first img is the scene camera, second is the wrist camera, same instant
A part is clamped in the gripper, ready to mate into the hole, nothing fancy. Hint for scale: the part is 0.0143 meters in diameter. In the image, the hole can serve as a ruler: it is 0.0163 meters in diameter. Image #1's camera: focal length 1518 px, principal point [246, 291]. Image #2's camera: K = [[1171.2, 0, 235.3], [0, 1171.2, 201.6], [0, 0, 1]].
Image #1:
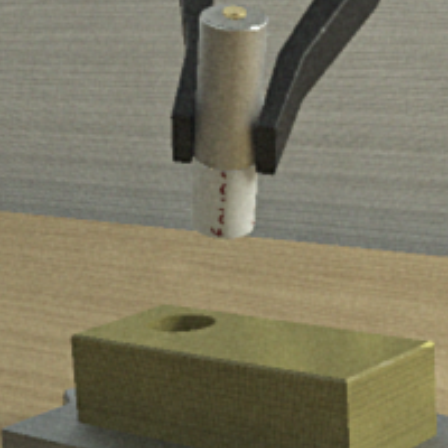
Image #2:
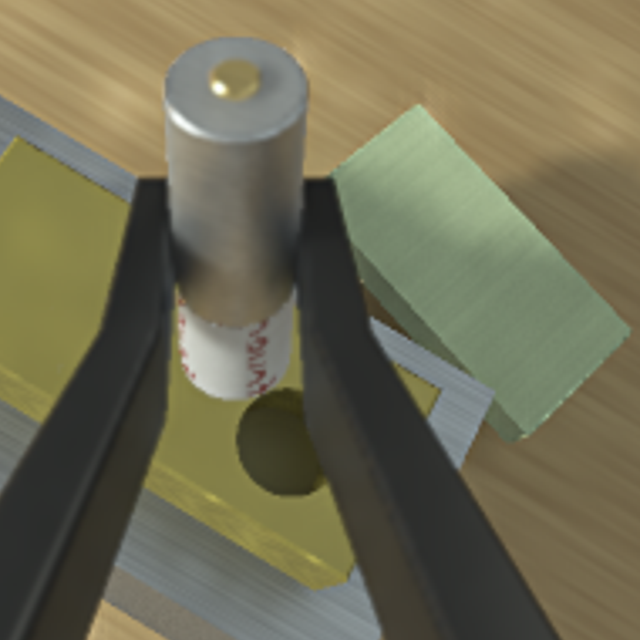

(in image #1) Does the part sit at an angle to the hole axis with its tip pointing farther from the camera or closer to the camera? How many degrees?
19° farther
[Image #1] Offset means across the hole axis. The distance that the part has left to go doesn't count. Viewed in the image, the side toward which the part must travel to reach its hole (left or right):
Left
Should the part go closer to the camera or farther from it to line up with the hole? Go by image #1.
Farther
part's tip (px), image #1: [222, 224]
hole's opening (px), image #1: [181, 323]
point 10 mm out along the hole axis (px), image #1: [178, 281]
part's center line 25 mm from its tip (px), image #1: [227, 124]
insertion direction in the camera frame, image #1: [0.06, 0.97, 0.23]
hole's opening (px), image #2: [289, 441]
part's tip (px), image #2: [235, 353]
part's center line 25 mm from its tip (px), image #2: [235, 238]
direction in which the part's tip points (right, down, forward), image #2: [0.00, 0.63, 0.78]
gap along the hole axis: 24.7 mm
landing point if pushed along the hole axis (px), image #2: [208, 392]
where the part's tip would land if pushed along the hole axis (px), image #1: [228, 330]
